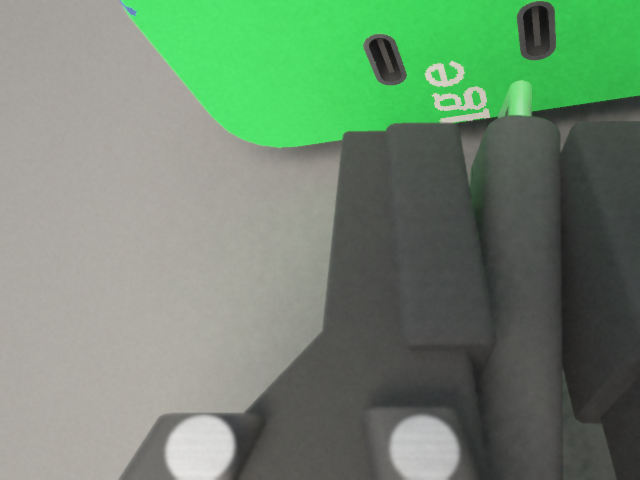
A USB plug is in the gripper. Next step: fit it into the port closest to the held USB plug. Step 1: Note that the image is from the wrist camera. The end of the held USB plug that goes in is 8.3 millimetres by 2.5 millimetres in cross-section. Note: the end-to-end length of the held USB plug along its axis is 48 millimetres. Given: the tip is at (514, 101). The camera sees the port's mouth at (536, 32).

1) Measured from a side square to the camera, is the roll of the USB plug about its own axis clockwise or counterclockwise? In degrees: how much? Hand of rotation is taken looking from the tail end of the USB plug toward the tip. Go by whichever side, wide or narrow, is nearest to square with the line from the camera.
Clockwise, 14 degrees

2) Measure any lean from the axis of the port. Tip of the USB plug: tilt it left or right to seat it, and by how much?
Left by 5°

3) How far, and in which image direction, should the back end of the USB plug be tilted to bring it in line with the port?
5° to the right

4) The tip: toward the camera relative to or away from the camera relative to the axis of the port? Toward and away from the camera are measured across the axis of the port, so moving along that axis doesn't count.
Away

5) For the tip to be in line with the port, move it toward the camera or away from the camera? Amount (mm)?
Toward, 2.5 mm

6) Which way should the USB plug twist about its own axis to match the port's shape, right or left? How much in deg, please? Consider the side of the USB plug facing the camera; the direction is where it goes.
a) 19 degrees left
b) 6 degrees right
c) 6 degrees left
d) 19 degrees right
a
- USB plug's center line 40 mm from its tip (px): (504, 440)
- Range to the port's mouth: 8.4 cm
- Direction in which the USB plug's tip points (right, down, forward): [0.15, -0.90, 0.41]
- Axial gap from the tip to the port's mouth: 8.0 mm
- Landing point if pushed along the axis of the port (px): (510, 51)
